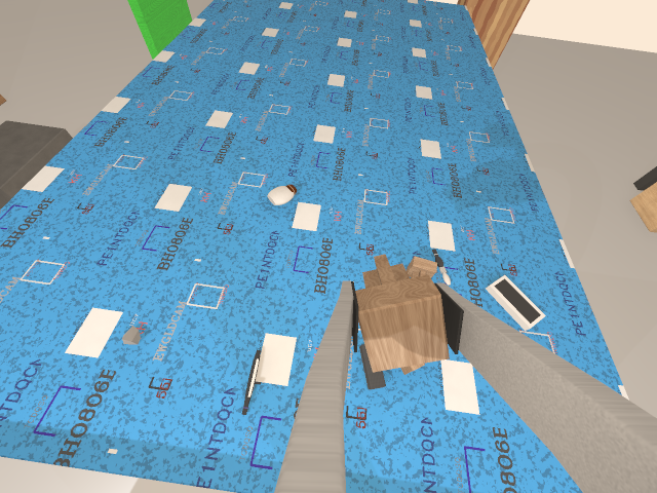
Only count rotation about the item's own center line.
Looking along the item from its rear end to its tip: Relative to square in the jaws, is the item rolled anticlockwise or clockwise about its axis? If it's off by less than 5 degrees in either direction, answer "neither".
anticlockwise
